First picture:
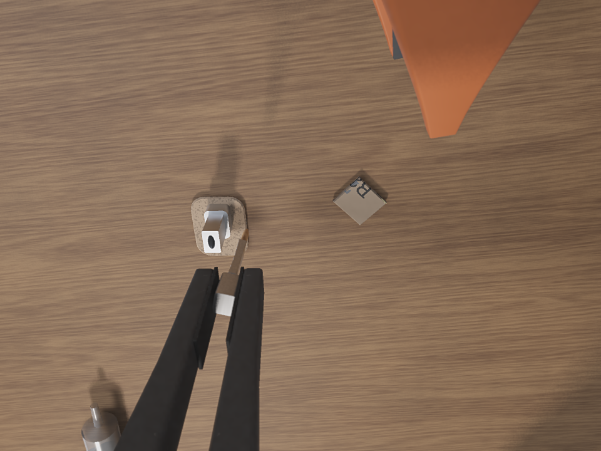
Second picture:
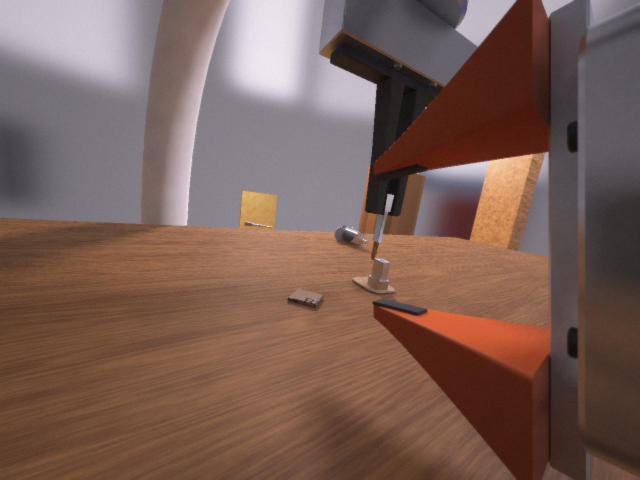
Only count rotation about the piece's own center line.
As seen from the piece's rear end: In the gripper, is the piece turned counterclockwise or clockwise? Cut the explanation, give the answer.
clockwise
